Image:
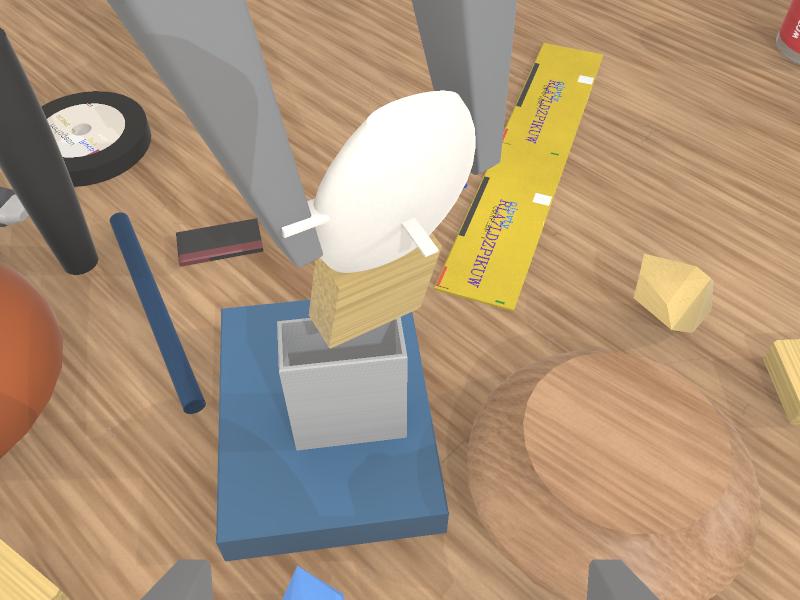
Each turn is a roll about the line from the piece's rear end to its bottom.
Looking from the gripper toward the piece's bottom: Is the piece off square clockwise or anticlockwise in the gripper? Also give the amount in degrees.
2 degrees clockwise

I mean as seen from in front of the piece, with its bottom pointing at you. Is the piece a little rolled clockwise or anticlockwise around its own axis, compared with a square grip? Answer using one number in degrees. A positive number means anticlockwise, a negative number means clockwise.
2
